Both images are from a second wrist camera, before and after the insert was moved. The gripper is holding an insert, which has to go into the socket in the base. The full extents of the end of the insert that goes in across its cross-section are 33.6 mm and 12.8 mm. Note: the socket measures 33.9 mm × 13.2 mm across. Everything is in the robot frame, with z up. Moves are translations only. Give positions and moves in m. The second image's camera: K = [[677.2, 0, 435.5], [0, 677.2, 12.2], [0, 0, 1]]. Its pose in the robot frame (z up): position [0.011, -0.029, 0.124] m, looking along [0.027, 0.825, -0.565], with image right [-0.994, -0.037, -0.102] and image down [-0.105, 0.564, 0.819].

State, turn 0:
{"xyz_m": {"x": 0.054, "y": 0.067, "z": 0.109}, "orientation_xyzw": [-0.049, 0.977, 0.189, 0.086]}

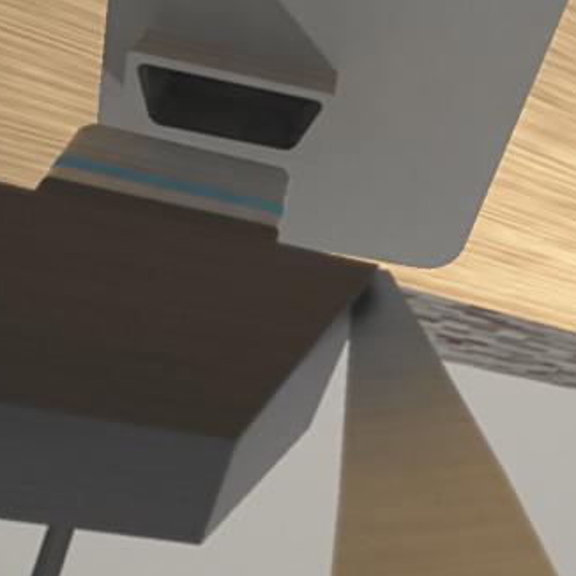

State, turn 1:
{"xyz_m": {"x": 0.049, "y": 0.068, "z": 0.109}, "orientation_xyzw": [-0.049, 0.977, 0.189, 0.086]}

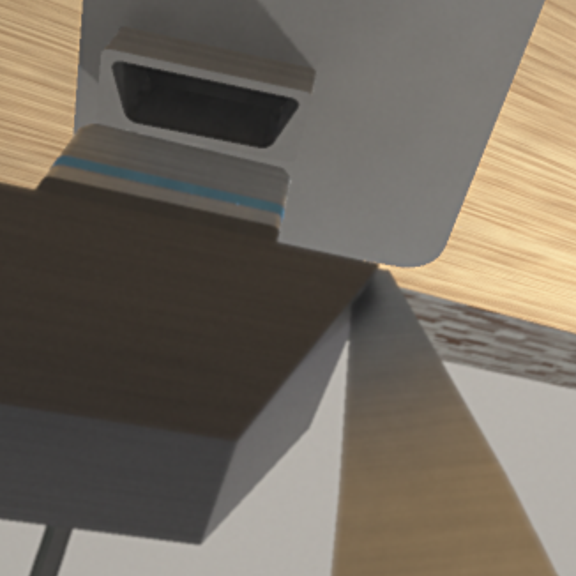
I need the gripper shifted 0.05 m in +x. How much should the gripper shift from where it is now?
{"x": 0.050, "y": 0.000, "z": 0.000}
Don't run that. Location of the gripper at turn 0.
{"x": 0.054, "y": 0.067, "z": 0.109}
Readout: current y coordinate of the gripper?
0.068
